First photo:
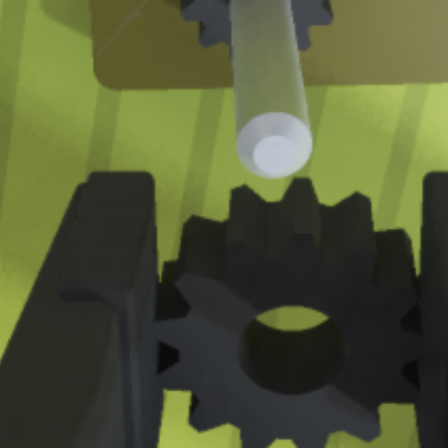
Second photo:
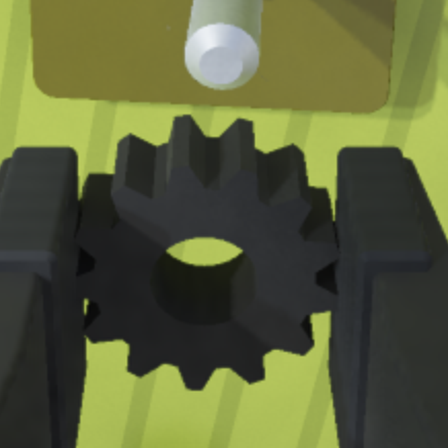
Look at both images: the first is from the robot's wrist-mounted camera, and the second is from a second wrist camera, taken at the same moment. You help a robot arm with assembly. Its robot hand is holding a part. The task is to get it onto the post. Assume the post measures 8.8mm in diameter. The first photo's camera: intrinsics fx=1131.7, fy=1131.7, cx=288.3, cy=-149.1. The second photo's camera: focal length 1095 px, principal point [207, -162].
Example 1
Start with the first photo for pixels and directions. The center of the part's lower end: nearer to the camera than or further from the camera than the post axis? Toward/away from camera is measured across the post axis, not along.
Nearer
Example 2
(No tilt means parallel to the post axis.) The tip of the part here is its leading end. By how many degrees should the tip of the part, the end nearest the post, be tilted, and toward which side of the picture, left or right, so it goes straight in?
3.9° to the left
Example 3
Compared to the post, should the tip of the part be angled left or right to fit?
Left.
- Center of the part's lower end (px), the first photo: [291, 289]
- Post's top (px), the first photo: [275, 154]
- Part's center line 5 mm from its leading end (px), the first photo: [292, 328]
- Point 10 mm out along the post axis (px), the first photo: [280, 208]
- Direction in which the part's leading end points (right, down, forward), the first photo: [0.00, -0.32, 0.95]
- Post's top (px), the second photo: [220, 65]
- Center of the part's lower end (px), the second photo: [204, 224]
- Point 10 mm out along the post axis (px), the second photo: [215, 114]
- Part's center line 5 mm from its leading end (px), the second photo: [204, 260]
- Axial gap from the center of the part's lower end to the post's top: 25.1 mm
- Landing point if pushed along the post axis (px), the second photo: [219, 82]
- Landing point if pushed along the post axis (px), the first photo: [276, 137]
